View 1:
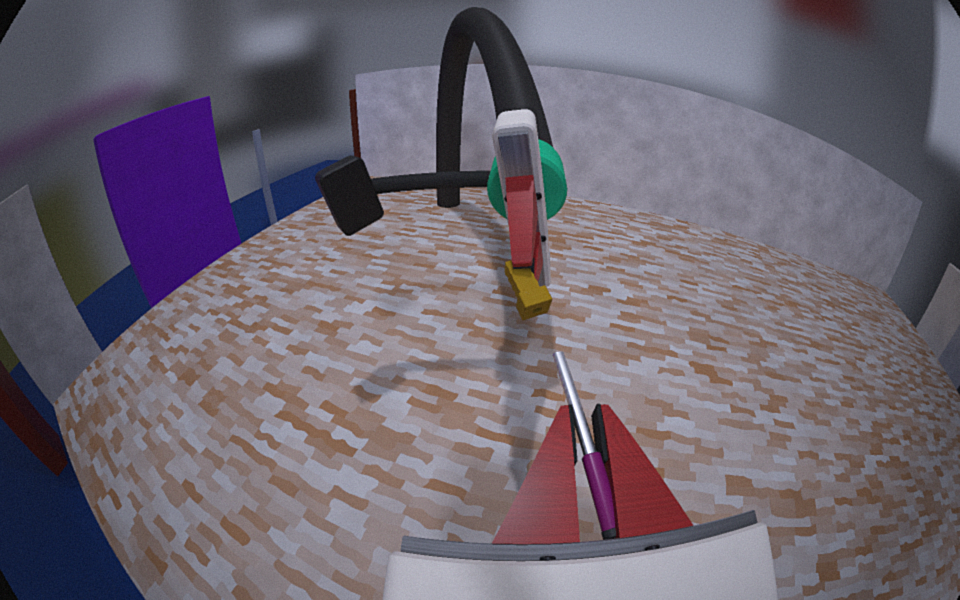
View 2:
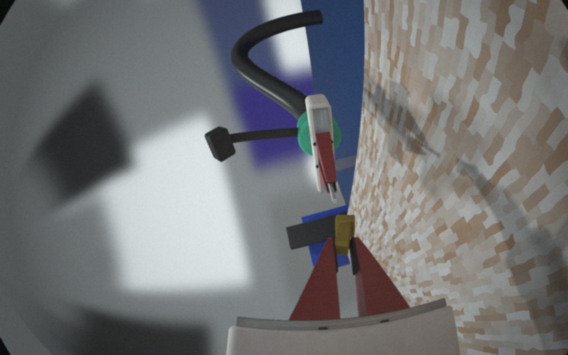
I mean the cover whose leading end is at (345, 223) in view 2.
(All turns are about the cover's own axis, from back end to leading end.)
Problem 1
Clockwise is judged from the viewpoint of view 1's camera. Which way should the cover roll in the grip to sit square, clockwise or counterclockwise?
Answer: Counterclockwise

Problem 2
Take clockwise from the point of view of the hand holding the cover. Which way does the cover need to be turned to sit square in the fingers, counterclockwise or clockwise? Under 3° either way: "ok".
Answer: Clockwise
